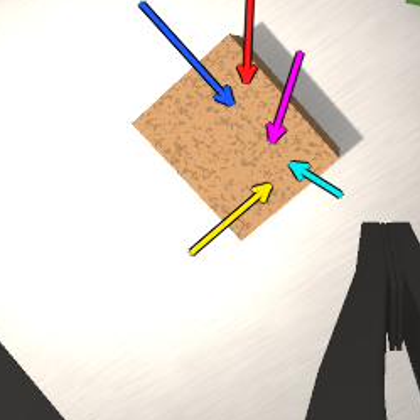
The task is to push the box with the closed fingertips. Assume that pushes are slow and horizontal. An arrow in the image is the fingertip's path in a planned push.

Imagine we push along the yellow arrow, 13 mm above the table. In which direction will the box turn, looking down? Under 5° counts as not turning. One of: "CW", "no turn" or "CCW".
CCW
